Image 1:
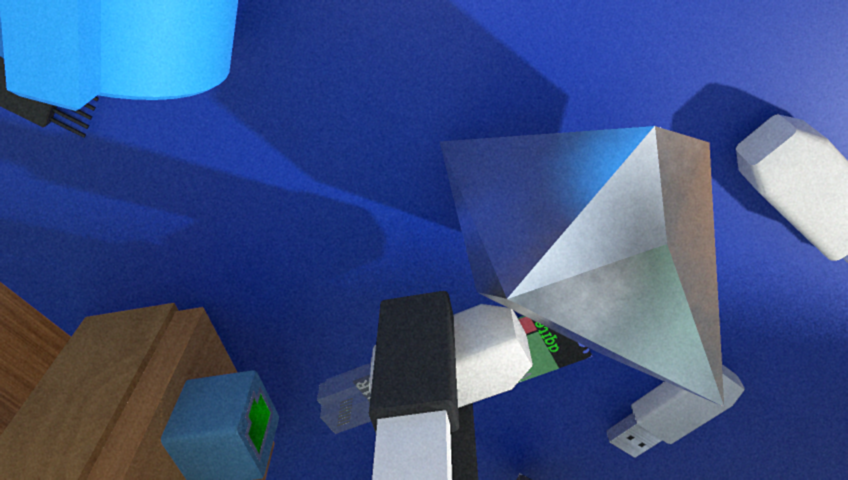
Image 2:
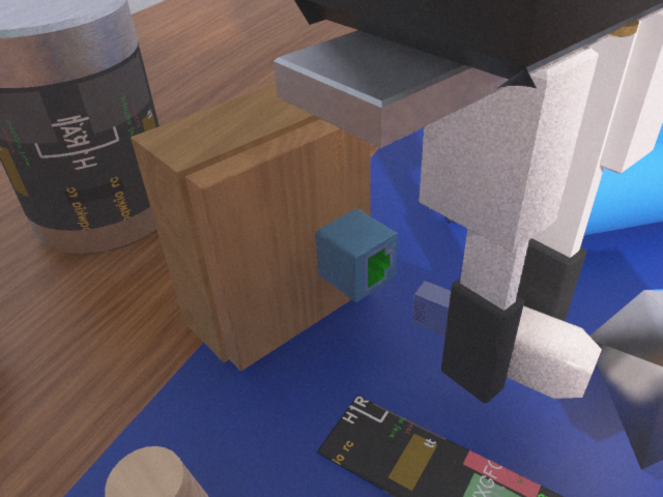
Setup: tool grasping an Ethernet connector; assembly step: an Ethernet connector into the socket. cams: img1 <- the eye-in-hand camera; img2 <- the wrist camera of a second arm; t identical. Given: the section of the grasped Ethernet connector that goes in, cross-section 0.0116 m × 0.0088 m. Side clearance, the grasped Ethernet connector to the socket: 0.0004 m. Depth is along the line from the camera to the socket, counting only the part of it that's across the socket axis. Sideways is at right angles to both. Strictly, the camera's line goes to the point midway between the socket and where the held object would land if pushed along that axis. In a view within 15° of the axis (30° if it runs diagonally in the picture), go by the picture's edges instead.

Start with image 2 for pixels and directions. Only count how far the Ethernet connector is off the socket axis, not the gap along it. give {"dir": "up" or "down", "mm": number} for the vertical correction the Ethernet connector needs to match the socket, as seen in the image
{"dir": "up", "mm": 1.3}
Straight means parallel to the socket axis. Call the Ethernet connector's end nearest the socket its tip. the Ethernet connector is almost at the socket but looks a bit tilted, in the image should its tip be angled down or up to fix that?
its tip should be angled up.
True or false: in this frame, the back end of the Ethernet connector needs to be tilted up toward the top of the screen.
False
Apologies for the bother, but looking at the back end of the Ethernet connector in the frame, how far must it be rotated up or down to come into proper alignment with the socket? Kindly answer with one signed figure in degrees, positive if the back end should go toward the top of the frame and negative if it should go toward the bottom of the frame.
-12°
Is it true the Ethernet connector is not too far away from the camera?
No
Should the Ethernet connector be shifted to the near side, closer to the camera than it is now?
Yes
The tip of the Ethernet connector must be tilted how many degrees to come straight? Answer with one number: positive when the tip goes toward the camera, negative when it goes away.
-10°
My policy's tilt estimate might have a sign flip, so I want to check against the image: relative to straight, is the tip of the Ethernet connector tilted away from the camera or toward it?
The tip is tilted toward the camera.
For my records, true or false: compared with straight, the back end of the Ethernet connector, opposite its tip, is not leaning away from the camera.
False
